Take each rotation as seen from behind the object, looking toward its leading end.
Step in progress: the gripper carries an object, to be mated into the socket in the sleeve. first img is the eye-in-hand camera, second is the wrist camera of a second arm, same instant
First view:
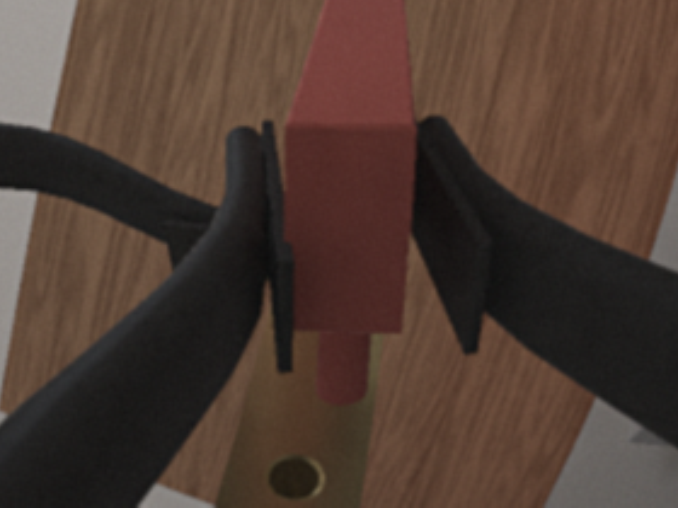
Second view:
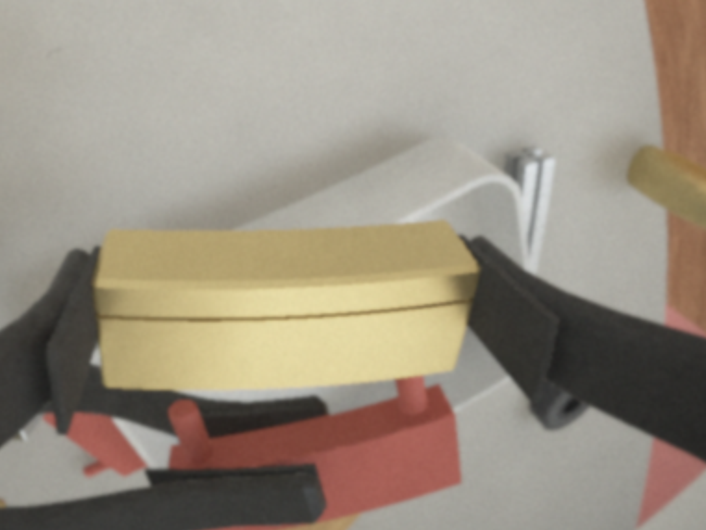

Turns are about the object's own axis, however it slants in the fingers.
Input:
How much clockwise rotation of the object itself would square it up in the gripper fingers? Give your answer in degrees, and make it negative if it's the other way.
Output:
-11
